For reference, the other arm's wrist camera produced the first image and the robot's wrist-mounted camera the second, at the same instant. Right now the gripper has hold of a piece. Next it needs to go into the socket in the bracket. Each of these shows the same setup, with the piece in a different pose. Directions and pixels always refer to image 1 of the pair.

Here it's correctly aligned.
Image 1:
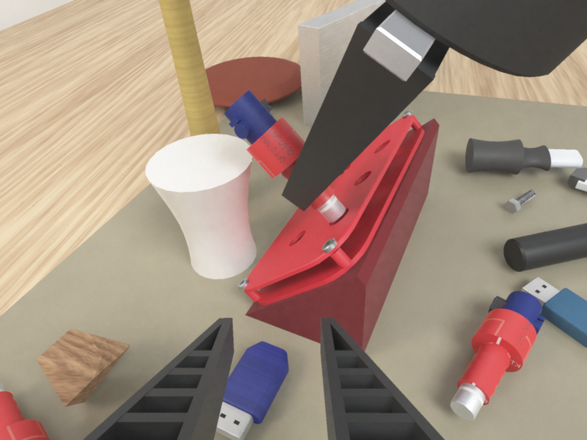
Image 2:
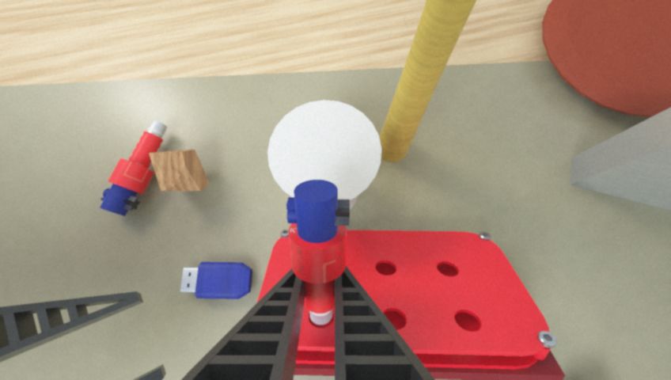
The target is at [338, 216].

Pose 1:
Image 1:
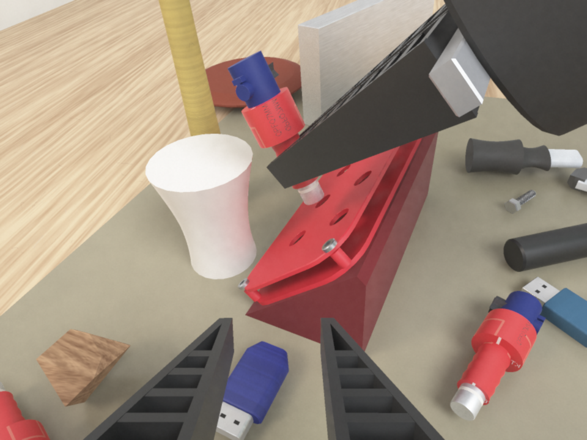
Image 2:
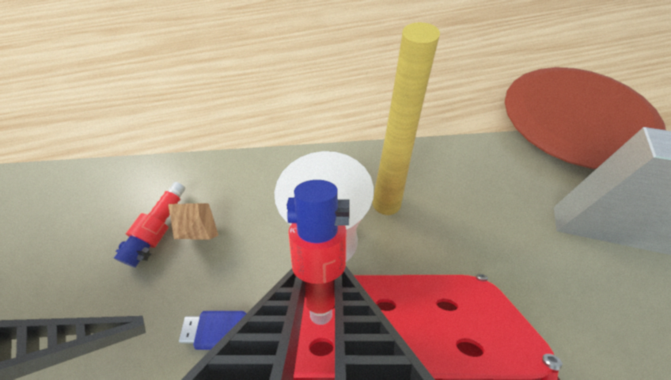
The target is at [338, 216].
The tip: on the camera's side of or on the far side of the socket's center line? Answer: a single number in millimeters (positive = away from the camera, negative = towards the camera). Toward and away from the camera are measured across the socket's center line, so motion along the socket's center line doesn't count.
2.6
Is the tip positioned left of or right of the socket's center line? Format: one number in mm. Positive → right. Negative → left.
-2.7
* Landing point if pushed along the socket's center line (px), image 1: [333, 219]

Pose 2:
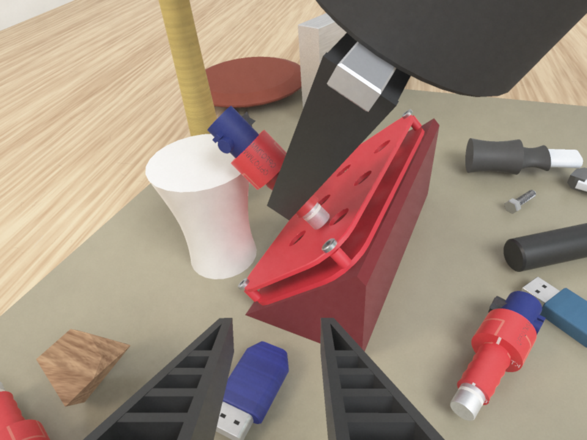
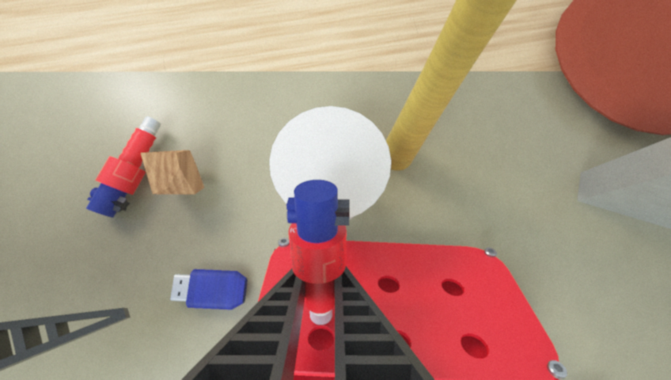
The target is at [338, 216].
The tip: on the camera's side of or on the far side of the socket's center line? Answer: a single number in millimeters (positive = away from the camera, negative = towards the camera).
5.9
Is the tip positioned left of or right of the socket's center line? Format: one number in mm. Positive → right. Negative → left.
-7.1
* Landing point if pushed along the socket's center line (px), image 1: [324, 224]

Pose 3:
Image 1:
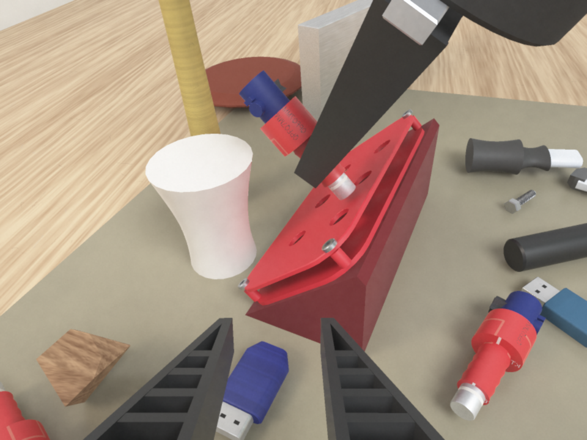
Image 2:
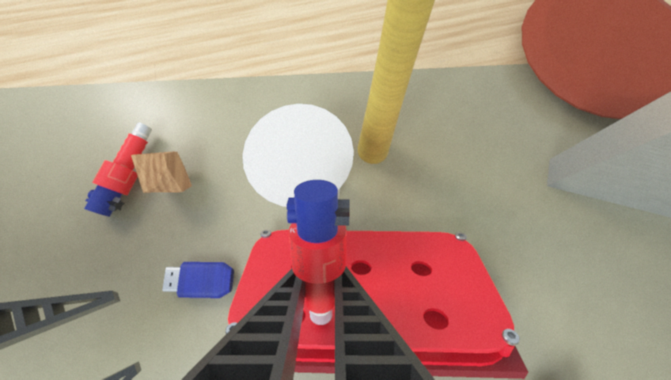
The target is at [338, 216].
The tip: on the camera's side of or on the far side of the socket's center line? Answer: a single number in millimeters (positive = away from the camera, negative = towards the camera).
8.0
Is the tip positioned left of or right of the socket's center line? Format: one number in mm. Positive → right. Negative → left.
9.9
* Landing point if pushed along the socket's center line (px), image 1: [352, 198]
